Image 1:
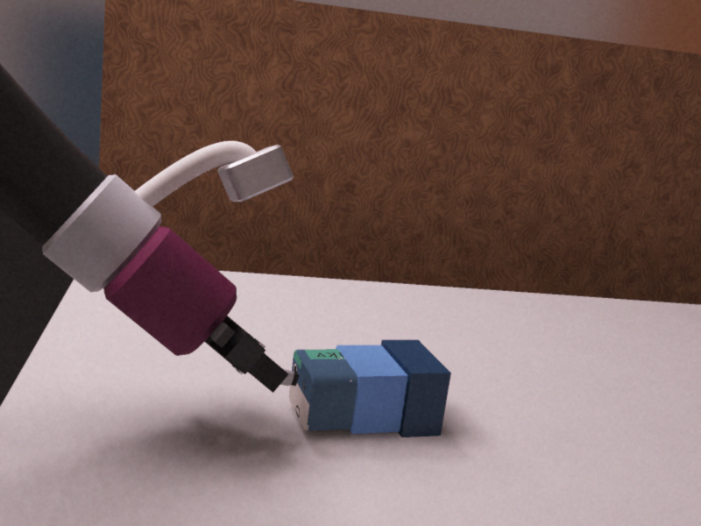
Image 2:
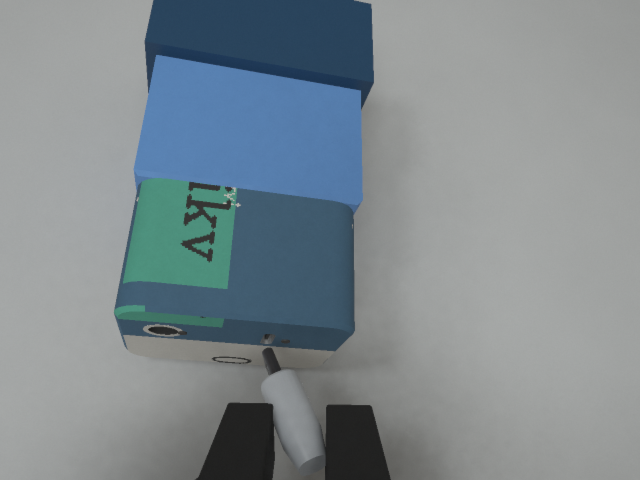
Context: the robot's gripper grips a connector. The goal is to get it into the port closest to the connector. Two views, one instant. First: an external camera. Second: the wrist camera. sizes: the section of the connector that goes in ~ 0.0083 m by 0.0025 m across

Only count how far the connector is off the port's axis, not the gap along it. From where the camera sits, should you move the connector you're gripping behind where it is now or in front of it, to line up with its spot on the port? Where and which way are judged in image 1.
Behind
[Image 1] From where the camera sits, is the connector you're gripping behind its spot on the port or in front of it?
In front
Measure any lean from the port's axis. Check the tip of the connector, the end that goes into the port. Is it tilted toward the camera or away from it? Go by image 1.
Away from it
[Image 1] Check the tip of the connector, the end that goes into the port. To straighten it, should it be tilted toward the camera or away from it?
Toward the camera
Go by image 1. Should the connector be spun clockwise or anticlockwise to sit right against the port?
clockwise
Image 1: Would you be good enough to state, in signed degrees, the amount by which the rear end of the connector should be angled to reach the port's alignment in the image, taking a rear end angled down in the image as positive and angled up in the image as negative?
+11°
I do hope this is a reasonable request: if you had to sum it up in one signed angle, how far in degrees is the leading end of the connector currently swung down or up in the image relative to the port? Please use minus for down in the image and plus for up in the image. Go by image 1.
-11°
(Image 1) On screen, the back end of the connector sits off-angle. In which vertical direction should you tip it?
Down
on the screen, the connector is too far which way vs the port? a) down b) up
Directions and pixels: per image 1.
b
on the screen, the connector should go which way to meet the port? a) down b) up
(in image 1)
a
